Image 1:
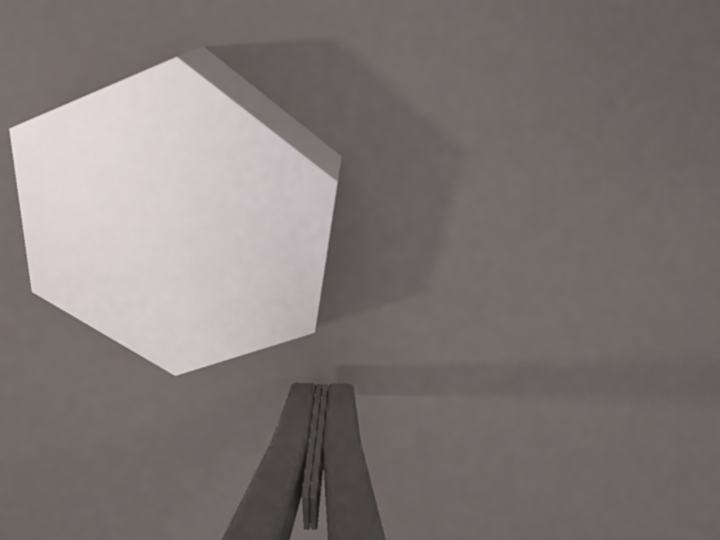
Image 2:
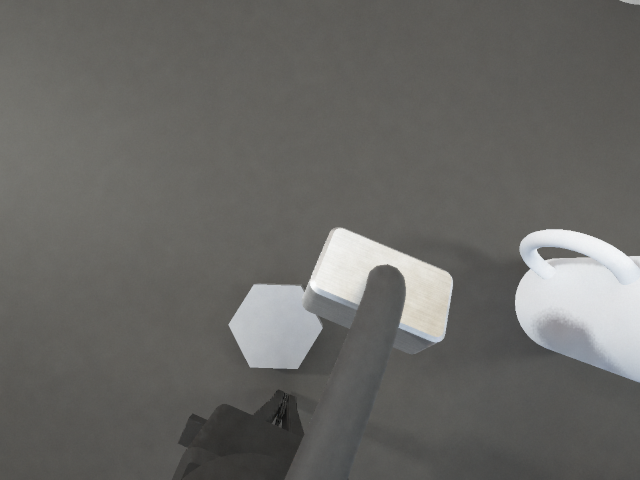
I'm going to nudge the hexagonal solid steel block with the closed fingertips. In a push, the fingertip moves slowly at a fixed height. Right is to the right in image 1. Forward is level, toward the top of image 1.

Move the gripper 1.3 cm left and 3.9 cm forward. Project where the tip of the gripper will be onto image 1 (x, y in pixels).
(253, 255)

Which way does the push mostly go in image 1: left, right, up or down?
up

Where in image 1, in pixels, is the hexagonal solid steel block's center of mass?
(188, 223)

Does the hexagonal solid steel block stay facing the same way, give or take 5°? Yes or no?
No

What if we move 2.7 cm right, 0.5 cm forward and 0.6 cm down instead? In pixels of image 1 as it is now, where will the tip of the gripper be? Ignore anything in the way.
(433, 366)
